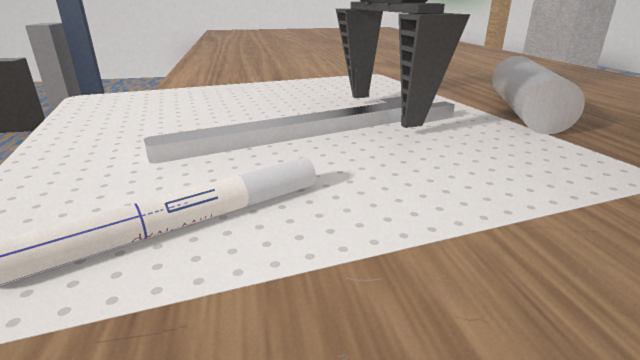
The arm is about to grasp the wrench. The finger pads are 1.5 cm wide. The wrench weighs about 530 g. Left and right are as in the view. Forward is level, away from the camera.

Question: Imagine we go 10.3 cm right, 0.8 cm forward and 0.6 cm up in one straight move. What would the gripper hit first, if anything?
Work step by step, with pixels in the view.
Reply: Path of the gripper's tip: (383, 109) to (500, 99)
Height above the table: 0.7 cm to 1.4 cm
After 7.5 cm, a finger hits the steel rod at (524, 101).
Answer: The steel rod
